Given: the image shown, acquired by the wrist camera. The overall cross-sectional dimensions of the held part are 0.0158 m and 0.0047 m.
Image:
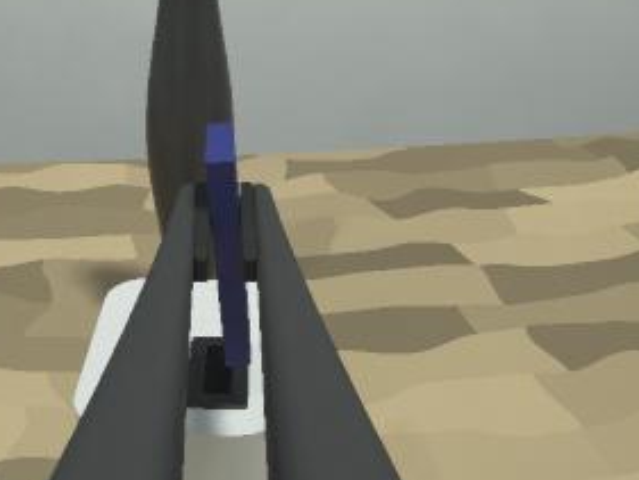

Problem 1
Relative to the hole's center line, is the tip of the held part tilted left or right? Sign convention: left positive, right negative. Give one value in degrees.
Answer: -5
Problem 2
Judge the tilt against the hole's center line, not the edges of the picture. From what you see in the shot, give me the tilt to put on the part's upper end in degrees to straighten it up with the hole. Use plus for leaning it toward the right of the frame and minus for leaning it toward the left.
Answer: 5°
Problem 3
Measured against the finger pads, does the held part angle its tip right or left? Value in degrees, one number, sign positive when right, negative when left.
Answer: 5
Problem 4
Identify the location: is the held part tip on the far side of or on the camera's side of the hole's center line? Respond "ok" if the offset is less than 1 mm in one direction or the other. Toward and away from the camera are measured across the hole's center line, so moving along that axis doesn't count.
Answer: Camera's side
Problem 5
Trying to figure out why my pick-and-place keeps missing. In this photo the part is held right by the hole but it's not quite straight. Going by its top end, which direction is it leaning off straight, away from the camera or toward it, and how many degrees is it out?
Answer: Toward the camera, 3°
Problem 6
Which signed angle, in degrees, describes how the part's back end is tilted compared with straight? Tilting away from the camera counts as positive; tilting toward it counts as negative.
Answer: -3°
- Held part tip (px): [238, 340]
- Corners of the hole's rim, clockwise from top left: [207, 345], [233, 346], [230, 393], [202, 392]
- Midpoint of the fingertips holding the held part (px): [225, 193]
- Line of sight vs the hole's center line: 54 degrees
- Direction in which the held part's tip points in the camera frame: [0.08, 0.94, 0.32]
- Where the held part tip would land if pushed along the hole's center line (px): [237, 383]
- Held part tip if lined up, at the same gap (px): [218, 325]
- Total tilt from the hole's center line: 5 degrees
